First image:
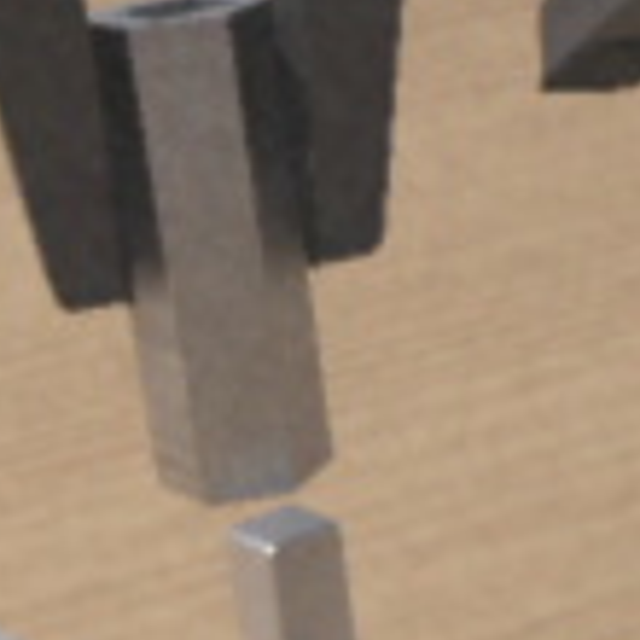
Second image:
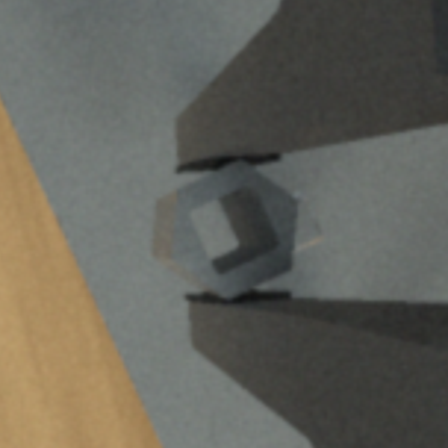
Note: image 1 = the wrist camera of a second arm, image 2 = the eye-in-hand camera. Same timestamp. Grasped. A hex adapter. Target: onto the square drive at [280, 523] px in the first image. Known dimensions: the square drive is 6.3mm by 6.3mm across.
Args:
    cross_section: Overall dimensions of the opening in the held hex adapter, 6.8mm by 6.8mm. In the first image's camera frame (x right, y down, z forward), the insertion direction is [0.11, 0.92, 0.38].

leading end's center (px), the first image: (246, 474)
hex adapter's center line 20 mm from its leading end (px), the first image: (207, 217)
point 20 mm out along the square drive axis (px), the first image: (239, 253)
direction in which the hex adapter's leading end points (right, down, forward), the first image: [0.11, 0.92, 0.38]
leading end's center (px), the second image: (202, 232)
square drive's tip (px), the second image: (290, 225)
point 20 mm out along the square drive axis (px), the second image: (318, 223)
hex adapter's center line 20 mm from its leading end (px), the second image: (219, 230)
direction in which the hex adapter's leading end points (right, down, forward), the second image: [-0.03, 0.00, 1.00]
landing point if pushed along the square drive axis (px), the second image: (202, 232)
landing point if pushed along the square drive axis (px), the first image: (247, 476)

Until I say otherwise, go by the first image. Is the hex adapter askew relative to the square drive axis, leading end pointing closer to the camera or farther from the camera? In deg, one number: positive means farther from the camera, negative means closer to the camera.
0

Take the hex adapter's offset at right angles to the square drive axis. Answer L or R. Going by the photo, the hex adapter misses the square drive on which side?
L

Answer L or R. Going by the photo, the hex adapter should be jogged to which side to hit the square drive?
R

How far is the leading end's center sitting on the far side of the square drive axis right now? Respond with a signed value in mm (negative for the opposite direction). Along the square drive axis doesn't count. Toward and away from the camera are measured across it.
10.3

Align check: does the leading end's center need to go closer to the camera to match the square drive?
yes

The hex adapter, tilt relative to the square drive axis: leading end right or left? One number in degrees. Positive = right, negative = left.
0

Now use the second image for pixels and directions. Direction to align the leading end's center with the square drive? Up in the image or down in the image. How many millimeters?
0.9 mm up

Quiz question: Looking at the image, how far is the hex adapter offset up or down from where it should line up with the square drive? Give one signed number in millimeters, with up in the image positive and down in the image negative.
-0.9 mm

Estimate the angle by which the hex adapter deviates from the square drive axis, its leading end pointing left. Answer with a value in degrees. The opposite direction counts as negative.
0
